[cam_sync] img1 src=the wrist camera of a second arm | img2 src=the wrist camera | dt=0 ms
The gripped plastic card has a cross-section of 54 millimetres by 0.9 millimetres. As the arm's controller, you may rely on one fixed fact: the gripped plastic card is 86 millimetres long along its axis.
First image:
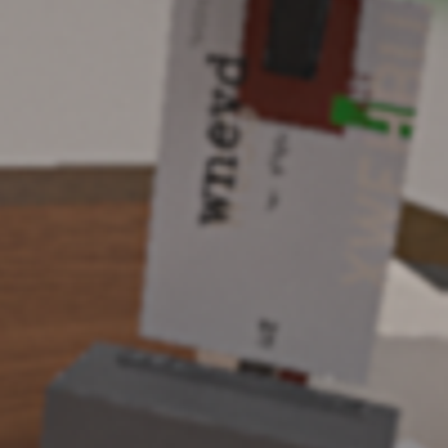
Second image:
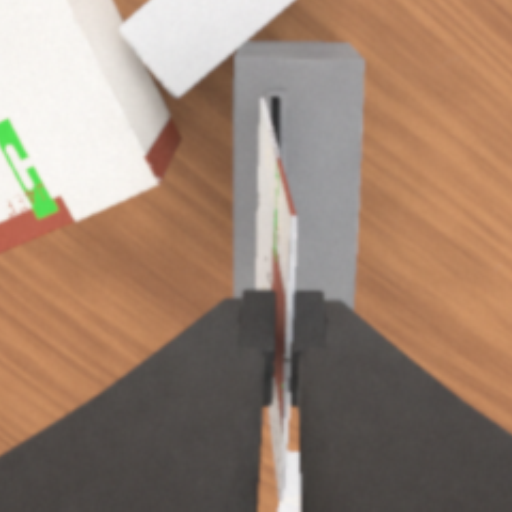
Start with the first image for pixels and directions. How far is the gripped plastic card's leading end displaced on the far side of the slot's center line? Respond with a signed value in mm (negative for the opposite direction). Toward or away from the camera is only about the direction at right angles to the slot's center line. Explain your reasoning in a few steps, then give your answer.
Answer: The first image: leading end at [251, 359], slot at [242, 375]
The second image: leading end at [259, 198], slot at [274, 198]
Let g be the gap along the axis, d the offset away from the first image's camera, and s the offset to the right in the first image
s ≈ 1.4 mm
In the first image it looks 3.9 mm out along the axis: 0.94 g + 0.34 d = 3.9
In the second image it looks -3.9 mm across the axis (right is positive): -0.99 d - 0.12 s = -3.9
Solving: g = 2.8 mm, d = 3.8 mm
=> +3.8
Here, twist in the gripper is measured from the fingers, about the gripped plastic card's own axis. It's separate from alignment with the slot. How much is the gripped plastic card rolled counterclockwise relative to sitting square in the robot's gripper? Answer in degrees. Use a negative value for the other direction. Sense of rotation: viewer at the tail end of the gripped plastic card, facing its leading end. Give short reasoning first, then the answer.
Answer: Across its leading end, its midline runs from [145, 336] to [359, 384]
Square in the fingers, that would run from [145, 337] to [359, 383]
So it's rolled about 1° clockwise
=> -1
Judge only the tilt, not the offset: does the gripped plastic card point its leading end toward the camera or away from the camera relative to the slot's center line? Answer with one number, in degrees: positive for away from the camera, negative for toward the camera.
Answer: +4
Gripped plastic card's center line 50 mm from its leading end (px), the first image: [281, 147]
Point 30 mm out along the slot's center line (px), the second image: [275, 240]
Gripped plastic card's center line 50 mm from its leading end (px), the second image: [271, 279]
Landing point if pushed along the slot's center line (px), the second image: [259, 194]
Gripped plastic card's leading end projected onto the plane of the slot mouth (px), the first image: [249, 370]
